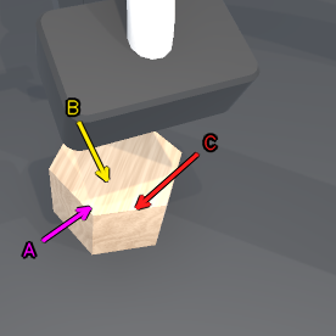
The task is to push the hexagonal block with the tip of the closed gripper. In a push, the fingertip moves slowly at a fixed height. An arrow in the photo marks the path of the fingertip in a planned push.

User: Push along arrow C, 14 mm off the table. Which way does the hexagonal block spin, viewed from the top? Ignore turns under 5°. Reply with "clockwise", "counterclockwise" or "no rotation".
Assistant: clockwise
